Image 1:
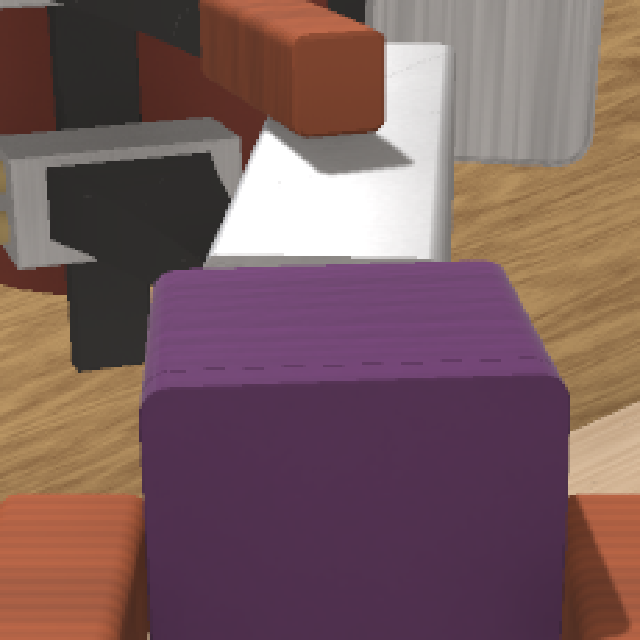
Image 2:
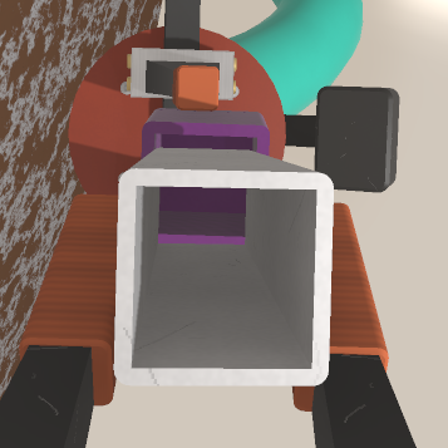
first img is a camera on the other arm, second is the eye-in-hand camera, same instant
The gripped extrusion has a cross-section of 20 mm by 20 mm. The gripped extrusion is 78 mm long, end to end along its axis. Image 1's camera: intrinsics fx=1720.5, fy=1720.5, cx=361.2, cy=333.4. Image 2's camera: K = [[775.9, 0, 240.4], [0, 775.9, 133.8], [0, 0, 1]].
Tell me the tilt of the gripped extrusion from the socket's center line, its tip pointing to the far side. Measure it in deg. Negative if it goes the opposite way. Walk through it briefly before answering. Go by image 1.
Tip at [324, 368]
50 mm back along its center line: [361, 188]
If it were straight, that would be at [297, 209]
The difference has a component of 11.2 px to the near side
At about 8.69 px/mm, that's 11.2 / 8.69 = 1.3 mm
Its back end leans asin(1.3 / 50) = 1° that way, so its tip points to the far side
Answer: 1

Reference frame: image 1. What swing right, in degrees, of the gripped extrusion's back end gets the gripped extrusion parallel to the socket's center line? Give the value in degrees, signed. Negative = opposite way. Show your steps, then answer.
Tip at [324, 368]
50 mm back along its center line: [361, 188]
If it were straight, that would be at [297, 209]
The difference has a component of 66.7 px right
At about 8.99 px/mm, that's 66.7 / 8.99 = 7.4 mm
Its back end leans asin(7.4 / 50) = 9° that way, so its tip points left
Answer: -9

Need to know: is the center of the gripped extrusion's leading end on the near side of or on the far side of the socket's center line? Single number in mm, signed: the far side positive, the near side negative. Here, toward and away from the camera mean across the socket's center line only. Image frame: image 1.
0.0
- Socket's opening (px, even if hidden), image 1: [333, 430]
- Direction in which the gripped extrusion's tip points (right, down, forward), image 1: [-0.06, 0.38, -0.92]
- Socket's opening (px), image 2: [204, 186]
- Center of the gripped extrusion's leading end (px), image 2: [202, 200]
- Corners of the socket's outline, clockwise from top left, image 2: [154, 133], [257, 137], [253, 237], [151, 233]
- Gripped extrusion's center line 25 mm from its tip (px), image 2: [206, 214]
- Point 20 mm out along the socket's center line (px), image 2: [201, 209]
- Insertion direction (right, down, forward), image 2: [-0.02, -0.15, 0.99]
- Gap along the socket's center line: 13.6 mm
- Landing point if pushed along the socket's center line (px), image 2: [204, 185]
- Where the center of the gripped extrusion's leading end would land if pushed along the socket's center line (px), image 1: [335, 430]
